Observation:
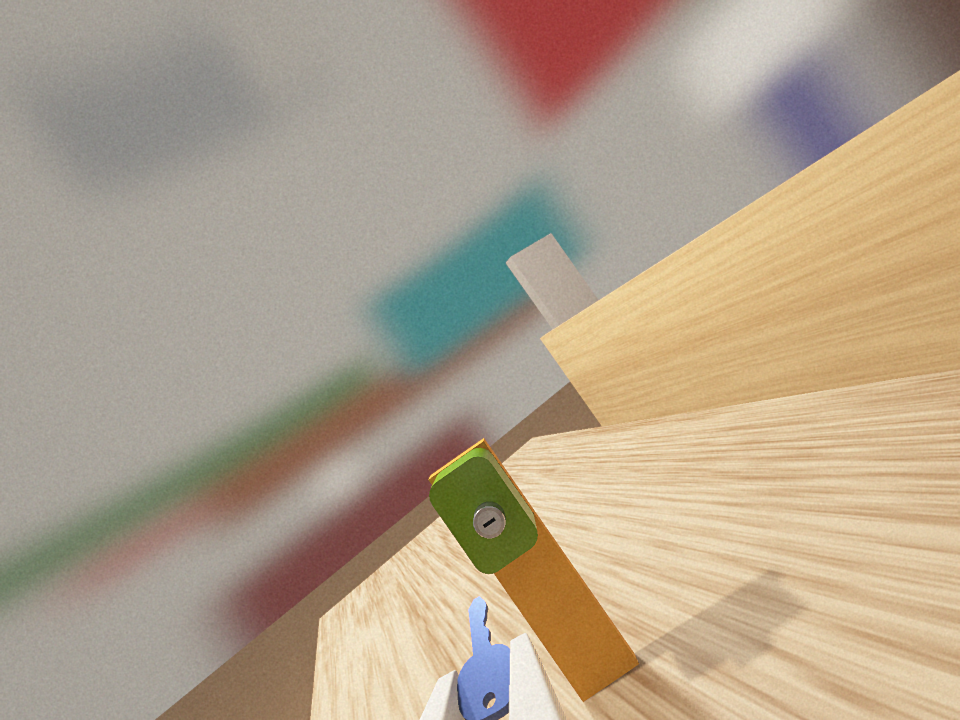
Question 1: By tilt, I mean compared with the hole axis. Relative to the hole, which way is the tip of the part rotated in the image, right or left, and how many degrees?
Left, 9 degrees

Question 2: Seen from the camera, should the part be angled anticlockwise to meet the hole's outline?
Yes

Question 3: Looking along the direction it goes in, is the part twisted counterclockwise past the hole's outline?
No.

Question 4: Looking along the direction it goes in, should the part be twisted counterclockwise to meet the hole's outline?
Yes.

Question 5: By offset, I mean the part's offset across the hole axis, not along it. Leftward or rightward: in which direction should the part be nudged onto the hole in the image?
Rightward

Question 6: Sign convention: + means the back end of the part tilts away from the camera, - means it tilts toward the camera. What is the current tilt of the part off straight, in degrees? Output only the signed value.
+14

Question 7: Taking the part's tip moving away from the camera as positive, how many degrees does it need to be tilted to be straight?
14°

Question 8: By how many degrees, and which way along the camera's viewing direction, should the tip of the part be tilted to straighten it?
14° away from the camera

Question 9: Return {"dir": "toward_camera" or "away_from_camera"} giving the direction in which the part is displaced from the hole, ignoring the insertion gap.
{"dir": "toward_camera"}

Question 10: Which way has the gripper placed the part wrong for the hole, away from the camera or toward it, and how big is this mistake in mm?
Toward the camera, 3.9 mm.

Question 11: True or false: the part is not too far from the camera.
True
